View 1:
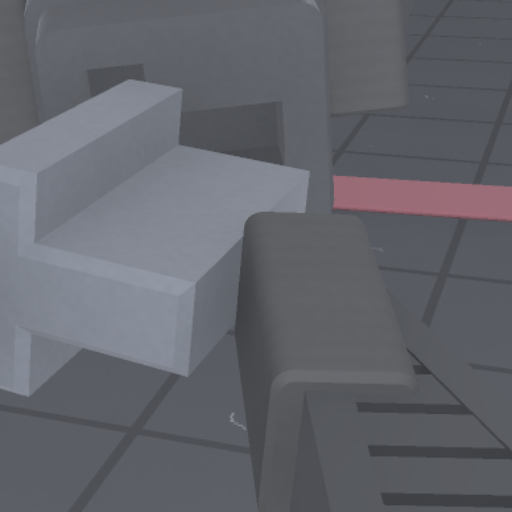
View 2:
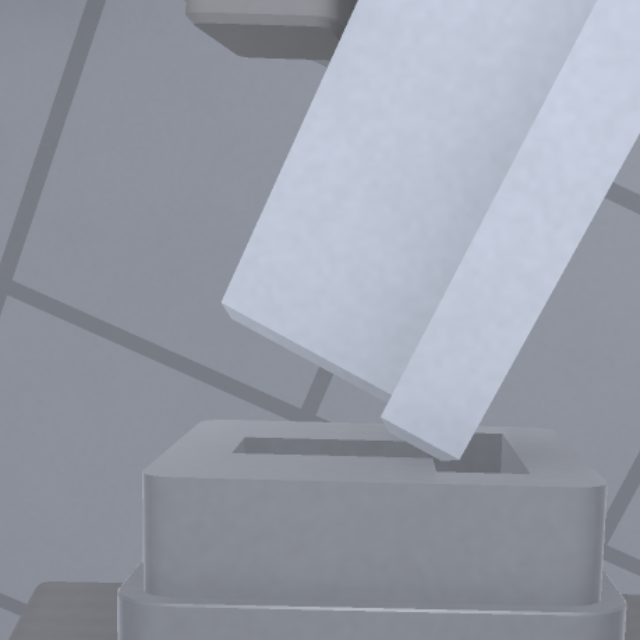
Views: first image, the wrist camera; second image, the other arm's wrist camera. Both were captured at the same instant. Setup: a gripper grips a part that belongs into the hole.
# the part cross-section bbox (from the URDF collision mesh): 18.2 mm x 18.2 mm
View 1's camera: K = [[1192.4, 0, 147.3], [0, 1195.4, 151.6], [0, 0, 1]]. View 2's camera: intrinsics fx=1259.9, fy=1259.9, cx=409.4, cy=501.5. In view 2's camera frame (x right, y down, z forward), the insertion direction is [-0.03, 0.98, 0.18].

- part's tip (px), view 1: (215, 186)
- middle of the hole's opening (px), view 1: (189, 147)
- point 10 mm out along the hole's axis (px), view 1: (197, 195)
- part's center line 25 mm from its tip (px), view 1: (97, 283)
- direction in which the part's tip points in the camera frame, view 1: [0.41, -0.27, 0.87]
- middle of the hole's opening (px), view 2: (377, 448)
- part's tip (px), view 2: (351, 370)
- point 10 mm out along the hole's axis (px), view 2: (380, 296)
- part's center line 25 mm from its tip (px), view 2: (529, 15)
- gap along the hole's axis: 5.0 mm
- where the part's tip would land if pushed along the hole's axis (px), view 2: (349, 443)
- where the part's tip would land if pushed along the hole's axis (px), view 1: (210, 162)

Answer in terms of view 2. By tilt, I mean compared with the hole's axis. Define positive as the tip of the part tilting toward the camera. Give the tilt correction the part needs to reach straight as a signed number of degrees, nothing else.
12

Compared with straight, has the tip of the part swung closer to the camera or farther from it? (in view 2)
farther

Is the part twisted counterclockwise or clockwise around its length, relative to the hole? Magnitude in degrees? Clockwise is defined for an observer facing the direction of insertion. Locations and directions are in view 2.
clockwise, 8°

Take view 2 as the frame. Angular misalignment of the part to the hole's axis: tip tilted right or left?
left

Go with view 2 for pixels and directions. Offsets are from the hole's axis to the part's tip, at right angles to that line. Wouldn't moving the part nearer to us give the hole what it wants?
Yes

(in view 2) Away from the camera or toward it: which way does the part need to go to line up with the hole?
toward

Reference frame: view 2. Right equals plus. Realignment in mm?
1.9 mm

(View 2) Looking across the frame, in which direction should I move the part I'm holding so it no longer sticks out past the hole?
To the right.

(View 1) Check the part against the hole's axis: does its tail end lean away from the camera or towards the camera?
towards

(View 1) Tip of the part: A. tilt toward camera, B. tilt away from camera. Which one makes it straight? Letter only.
A
